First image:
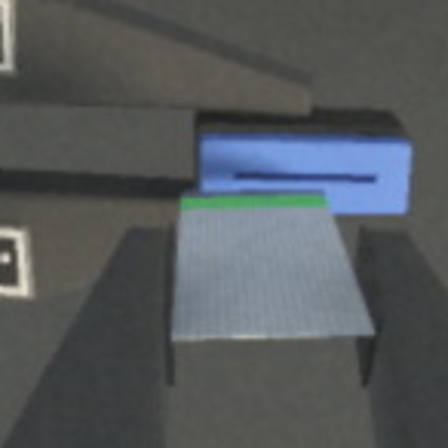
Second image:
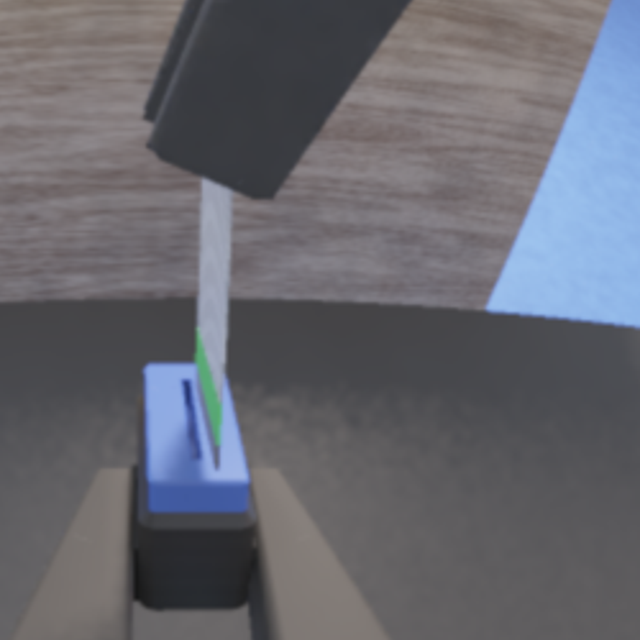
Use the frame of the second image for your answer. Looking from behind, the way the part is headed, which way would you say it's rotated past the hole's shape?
Counterclockwise.

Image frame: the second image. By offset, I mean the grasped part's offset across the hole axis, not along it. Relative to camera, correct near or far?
Far

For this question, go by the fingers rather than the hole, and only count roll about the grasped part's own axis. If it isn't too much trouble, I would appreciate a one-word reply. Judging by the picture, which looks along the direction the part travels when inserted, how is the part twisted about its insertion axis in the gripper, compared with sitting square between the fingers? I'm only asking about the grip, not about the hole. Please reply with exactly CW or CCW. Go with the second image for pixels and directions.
CCW

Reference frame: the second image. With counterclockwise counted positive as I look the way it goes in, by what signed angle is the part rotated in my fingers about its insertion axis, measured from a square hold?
2°

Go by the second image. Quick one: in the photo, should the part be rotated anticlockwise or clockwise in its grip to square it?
It should be rotated clockwise in its grip.

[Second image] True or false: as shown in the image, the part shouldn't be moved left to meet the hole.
False

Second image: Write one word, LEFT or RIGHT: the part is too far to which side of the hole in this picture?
RIGHT

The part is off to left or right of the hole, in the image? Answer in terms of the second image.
Right
